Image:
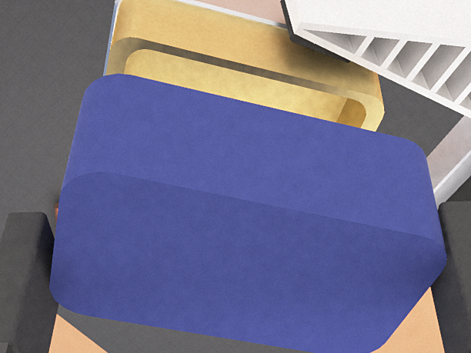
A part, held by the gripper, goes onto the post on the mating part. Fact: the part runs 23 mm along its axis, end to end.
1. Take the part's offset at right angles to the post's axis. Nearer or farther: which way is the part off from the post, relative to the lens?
Nearer

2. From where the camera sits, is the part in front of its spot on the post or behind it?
in front

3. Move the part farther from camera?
Yes

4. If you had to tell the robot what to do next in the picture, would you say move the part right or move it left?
I'd say move it left.

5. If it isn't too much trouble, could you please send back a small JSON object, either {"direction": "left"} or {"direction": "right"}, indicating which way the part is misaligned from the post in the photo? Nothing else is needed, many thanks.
{"direction": "right"}

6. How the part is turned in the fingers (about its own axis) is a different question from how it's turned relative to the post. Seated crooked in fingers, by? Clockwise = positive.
+17.5°
